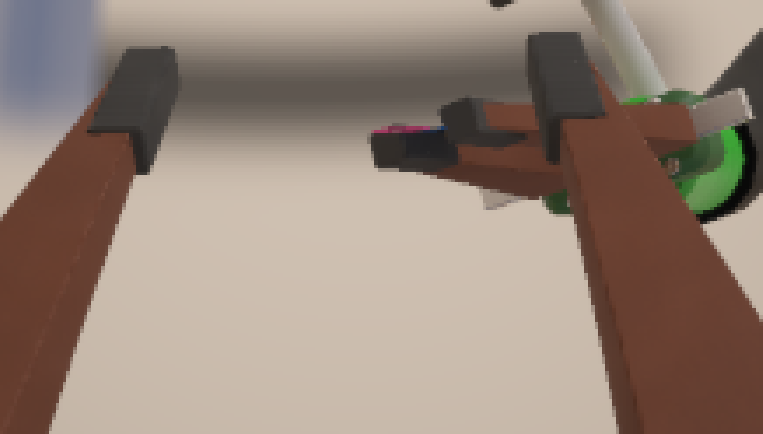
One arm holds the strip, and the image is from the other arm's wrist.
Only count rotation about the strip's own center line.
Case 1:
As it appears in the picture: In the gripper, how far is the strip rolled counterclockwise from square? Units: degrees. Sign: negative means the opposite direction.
-15
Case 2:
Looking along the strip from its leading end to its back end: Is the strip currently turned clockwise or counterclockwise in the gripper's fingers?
clockwise
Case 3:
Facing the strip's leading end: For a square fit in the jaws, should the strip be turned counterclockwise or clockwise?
counterclockwise
